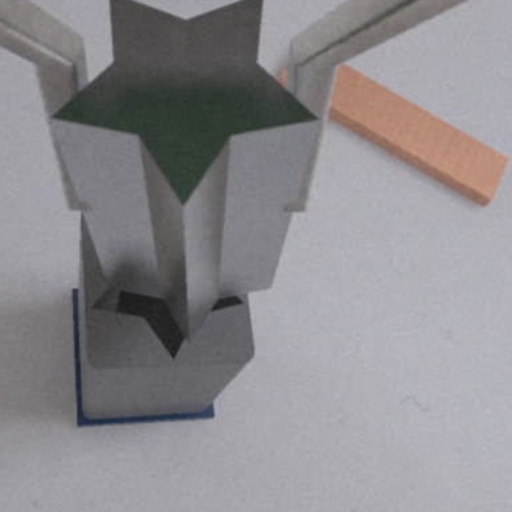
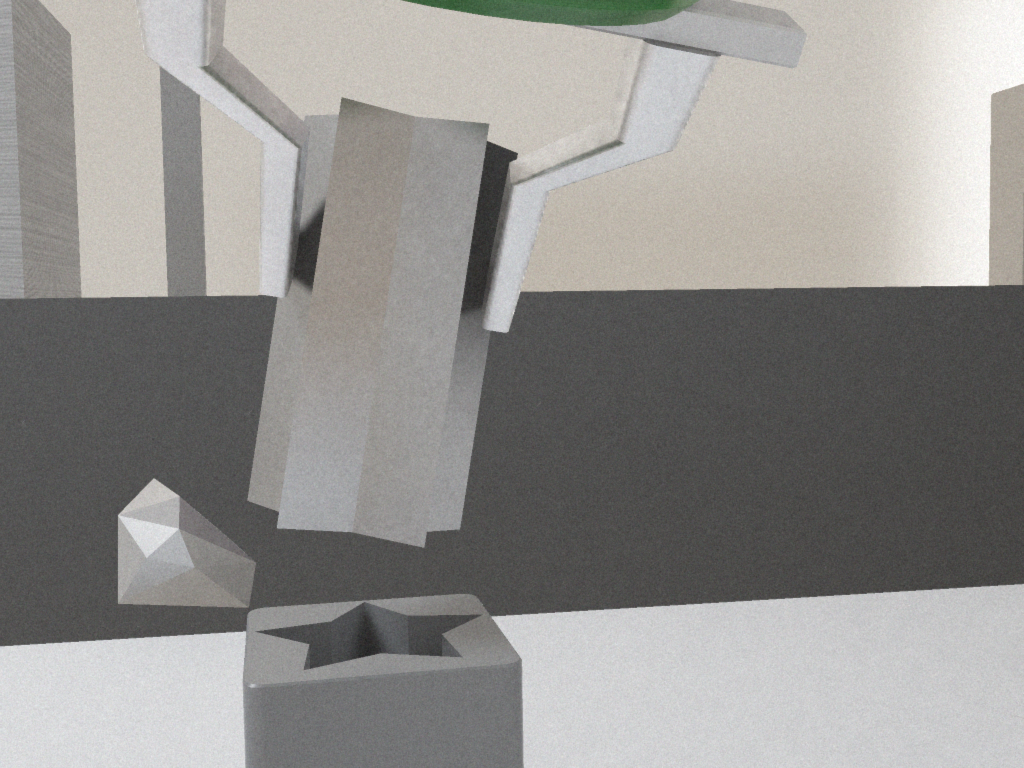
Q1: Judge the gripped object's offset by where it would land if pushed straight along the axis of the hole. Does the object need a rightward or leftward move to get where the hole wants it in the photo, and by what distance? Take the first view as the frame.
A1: Leftward, 4 mm
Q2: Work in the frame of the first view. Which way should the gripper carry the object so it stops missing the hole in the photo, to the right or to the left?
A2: It should carry it to the left.
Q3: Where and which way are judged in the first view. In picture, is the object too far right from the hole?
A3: Yes
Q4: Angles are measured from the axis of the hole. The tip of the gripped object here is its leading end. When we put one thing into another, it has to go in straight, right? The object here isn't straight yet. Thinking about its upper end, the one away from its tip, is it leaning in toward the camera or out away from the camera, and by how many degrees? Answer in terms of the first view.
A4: In toward the camera, 4 degrees.
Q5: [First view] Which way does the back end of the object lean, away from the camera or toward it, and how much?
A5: Toward the camera, 4 degrees.
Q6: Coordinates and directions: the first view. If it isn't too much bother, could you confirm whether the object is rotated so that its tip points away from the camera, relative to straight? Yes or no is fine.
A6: Yes
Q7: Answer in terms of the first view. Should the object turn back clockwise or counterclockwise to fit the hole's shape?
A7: counterclockwise
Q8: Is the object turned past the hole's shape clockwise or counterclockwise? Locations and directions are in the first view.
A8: clockwise
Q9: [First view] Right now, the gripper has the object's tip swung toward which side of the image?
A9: Right
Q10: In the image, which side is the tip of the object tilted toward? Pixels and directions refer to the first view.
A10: Right
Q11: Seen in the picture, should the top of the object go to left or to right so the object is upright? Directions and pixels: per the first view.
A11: right
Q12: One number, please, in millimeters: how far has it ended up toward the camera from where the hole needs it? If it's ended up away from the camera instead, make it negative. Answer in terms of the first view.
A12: +2 mm
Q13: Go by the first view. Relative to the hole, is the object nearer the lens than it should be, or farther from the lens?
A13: Nearer
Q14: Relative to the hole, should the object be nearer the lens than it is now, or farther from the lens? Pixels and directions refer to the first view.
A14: Farther
